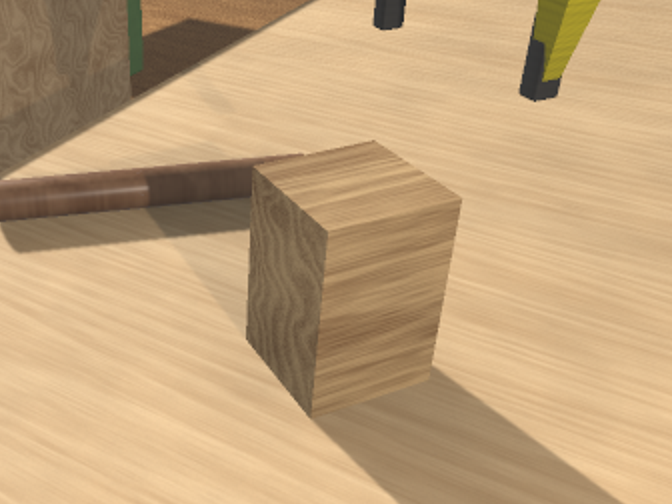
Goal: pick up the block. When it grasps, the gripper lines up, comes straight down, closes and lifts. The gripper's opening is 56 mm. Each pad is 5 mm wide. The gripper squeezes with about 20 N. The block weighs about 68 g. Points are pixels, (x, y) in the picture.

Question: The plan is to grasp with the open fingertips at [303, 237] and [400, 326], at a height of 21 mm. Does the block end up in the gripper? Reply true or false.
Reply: false
